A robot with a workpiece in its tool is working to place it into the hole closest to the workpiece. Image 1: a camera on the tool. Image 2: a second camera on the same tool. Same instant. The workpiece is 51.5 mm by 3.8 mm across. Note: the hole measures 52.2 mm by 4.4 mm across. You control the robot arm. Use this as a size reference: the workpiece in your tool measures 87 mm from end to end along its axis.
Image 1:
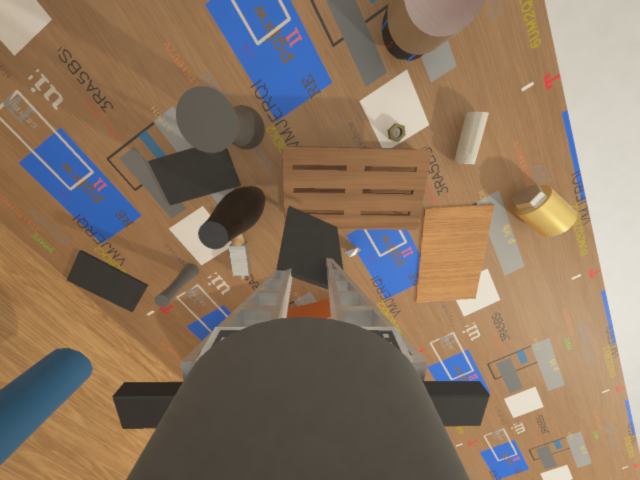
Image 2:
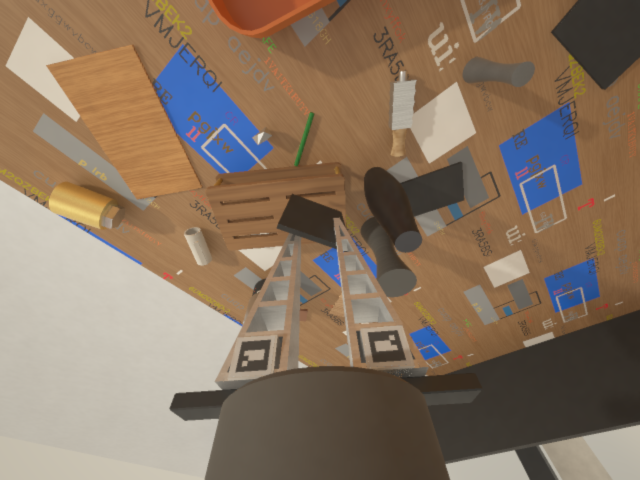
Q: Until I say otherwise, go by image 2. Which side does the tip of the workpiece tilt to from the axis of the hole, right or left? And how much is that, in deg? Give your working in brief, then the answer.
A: Tip at (316, 204)
50 mm back along its center line: (315, 220)
If it were straight, that would be at (317, 233)
The difference has a component of 1.6 px left
At about 1.24 px/mm, that's 1.6 / 1.24 = 1.3 mm
Its rear end leans asin(1.3 / 50) = 1° that way, so its tip points right
Answer: Right, 1°

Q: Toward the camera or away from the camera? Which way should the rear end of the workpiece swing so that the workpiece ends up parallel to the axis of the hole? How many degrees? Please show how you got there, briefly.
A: If it were straight, the workpiece would be seen about 28° from end-on
It's seen about 15° from end-on
Its rear end leans 28 - 15 = 13° toward the camera, so its tip points away from the camera
Answer: Away, 13°

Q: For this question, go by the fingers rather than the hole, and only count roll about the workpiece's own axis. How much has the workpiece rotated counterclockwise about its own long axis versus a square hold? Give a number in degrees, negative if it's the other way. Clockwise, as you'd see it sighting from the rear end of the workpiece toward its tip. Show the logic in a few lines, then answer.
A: Across its tip, its midline runs from (291, 195) to (340, 213)
Square in the fingers, that would run from (290, 206) to (342, 202)
So it's rolled about 26° clockwise
Answer: -26

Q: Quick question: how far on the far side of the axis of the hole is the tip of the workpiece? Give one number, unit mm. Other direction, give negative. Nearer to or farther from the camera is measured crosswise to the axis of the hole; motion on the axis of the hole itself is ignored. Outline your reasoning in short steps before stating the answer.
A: Image 2: tip at (316, 204), hole at (311, 195)
Image 1: tip at (313, 217), hole at (318, 212)
Let g be the gap along the axis, d the offset away from image 2's camera, and s the offset to the right in image 2
s ≈ 5.5 mm
In image 2 it looks 8.7 mm out along the axis: 0.44 g + 0.9 d - 0.02 s = 8.7
In image 1 it looks 5.2 mm out along the axis: 0.26 g - 0.95 d - 0.17 s = 5.2
Solving: g = 21.3 mm, d = -0.6 mm
Answer: -0.6

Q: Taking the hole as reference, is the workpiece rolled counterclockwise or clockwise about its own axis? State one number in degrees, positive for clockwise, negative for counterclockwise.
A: 26

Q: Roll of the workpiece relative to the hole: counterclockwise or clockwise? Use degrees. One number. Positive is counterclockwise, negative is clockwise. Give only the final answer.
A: -26

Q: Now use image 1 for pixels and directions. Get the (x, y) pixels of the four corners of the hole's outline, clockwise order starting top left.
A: (293, 209), (343, 210), (343, 214), (293, 213)

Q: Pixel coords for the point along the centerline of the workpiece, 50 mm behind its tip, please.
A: (312, 249)

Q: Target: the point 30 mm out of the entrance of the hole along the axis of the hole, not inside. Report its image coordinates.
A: (319, 220)

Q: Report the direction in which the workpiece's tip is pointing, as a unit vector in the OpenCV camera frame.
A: [-0.02, -0.57, 0.82]

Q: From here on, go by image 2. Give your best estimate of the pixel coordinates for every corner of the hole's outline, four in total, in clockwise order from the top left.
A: (286, 195), (335, 191), (335, 194), (286, 199)

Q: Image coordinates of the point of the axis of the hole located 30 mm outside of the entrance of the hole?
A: (310, 209)

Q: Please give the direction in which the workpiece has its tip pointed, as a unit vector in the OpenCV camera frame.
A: [0.00, -0.39, 0.92]

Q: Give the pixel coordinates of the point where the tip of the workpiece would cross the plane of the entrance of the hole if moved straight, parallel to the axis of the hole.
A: (316, 194)

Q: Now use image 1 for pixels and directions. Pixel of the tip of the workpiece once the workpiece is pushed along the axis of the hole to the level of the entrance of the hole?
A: (313, 212)
